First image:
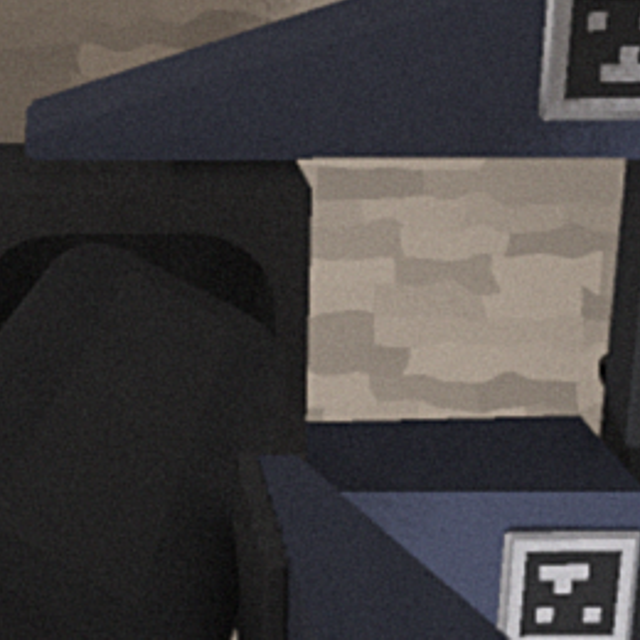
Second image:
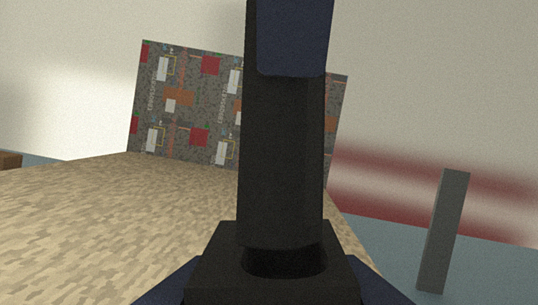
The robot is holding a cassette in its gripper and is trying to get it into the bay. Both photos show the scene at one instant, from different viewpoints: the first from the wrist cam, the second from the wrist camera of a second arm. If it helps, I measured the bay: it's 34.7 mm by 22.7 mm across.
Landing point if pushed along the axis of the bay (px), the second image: [281, 254]

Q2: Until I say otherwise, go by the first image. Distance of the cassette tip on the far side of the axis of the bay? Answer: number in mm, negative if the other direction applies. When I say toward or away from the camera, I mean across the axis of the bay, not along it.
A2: 1

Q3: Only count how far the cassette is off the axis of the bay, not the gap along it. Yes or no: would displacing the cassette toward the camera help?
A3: Yes
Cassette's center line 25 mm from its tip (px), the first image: [109, 443]
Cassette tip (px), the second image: [281, 242]
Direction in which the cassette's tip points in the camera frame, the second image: [-0.04, 0.99, -0.11]
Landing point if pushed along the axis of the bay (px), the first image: [153, 332]

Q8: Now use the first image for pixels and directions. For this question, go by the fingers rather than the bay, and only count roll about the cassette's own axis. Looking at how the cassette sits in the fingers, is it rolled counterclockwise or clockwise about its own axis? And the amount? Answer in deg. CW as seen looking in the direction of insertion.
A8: 25° clockwise

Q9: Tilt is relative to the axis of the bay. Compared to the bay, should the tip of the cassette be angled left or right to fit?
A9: Left.

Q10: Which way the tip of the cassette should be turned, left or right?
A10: It should be turned to the left.
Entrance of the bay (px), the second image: [284, 249]
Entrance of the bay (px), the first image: [124, 326]
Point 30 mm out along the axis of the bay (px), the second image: [282, 142]

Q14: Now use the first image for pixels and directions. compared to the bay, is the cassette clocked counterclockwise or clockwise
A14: clockwise

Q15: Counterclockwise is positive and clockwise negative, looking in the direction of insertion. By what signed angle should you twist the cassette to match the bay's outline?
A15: +25°

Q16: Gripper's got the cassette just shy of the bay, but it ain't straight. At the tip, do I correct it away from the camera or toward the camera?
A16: Toward

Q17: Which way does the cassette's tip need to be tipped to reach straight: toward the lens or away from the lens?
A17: Toward the lens, by 4°.
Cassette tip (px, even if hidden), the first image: [155, 345]

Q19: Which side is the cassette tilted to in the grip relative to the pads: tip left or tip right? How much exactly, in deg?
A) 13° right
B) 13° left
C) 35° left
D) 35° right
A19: A

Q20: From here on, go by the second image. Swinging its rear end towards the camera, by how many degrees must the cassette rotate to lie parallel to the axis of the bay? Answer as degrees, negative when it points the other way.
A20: 13

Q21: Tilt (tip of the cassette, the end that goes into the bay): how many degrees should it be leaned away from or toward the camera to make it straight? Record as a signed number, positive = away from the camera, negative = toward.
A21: 13°
